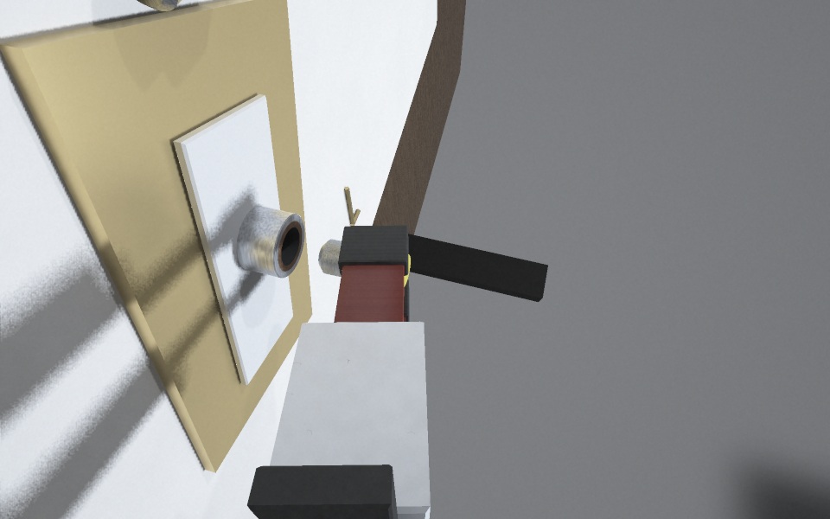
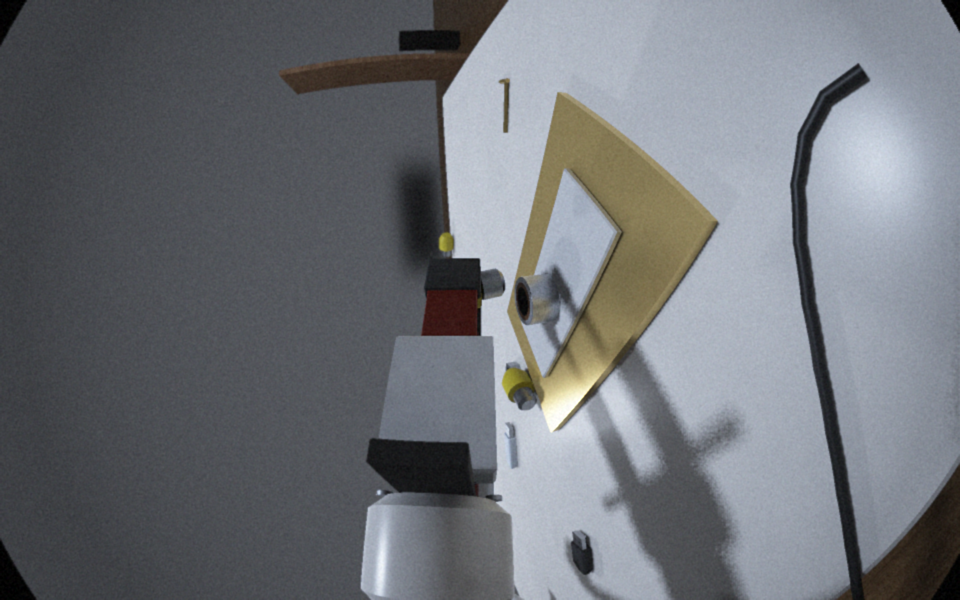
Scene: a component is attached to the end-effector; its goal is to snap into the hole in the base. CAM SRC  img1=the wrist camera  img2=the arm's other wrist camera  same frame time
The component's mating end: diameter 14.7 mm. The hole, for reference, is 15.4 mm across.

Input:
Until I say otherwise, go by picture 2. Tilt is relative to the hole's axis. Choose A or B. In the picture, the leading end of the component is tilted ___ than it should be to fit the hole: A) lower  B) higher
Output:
B
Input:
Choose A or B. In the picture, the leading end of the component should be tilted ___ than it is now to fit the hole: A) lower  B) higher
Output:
A
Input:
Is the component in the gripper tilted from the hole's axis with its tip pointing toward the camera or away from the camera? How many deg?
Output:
toward, 2°
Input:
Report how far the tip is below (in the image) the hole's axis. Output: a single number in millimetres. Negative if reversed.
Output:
-11.7
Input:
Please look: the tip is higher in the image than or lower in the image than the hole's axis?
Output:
higher
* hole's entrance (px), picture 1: (290,246)
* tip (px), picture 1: (324,255)
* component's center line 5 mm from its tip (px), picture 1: (335,257)
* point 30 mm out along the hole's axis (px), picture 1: (363,263)
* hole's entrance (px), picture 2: (522,301)
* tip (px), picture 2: (502,281)
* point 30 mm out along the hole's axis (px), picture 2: (466,309)
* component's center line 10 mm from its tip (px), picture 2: (483,285)
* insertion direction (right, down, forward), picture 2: [0.96, -0.13, 0.24]
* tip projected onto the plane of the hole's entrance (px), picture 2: (520,279)
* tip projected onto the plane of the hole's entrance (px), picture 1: (301,250)
